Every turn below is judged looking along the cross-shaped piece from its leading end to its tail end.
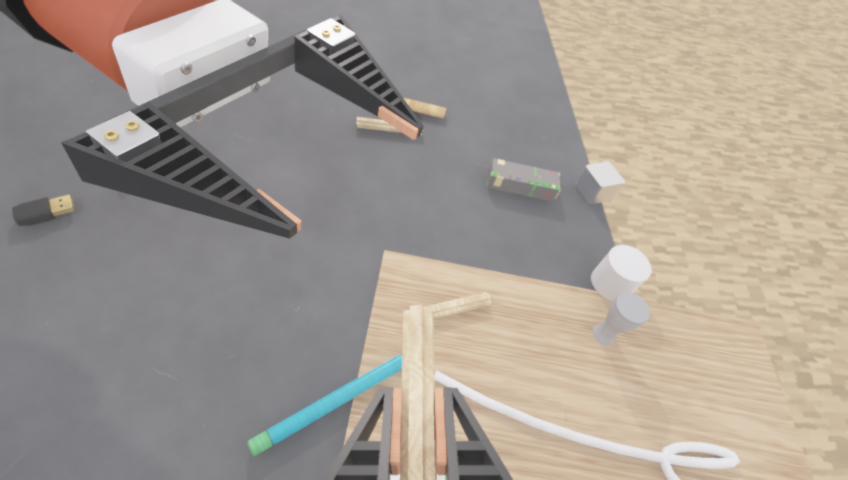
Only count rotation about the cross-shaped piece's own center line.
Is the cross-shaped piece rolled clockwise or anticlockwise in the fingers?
Clockwise
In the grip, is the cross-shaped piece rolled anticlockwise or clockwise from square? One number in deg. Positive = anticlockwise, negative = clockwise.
-10
